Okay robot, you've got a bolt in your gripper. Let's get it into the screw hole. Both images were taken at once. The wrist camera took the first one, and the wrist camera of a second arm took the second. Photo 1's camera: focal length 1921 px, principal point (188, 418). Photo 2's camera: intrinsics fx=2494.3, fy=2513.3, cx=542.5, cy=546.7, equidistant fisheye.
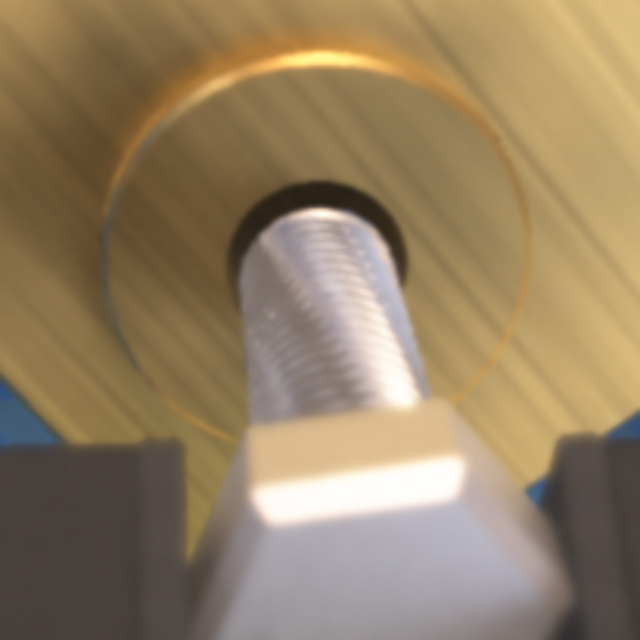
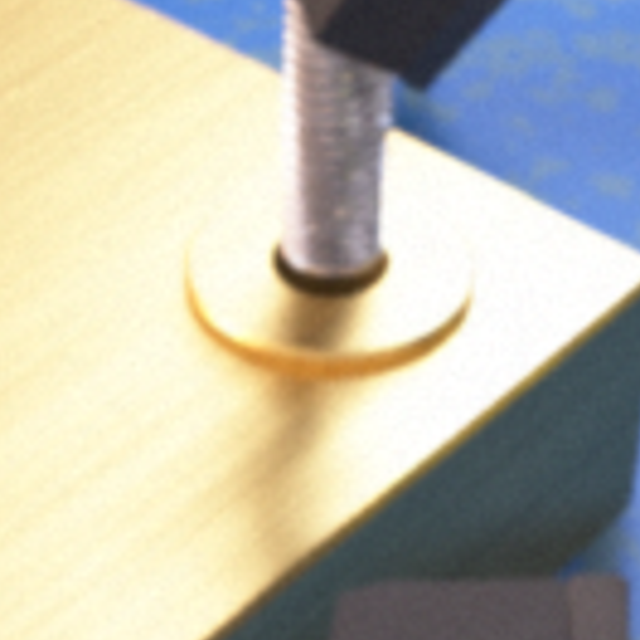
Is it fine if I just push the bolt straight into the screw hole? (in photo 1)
Yes. It's lined up and straight, so slide it straight in.
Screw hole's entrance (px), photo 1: (316, 266)
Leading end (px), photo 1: (316, 279)
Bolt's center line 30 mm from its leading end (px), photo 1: (372, 594)
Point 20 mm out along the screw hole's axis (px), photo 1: (350, 447)
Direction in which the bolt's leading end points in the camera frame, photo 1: [-0.01, -0.45, 0.89]
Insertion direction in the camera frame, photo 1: [-0.01, -0.45, 0.89]
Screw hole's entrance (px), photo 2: (330, 259)
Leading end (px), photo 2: (332, 245)
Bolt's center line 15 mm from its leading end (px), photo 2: (339, 78)
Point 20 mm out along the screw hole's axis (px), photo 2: (339, 35)
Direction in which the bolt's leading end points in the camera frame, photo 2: [-0.09, 0.71, 0.70]
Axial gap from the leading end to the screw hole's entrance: 1.5 mm
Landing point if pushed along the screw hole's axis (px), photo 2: (331, 260)
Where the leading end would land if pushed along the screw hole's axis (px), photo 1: (314, 268)
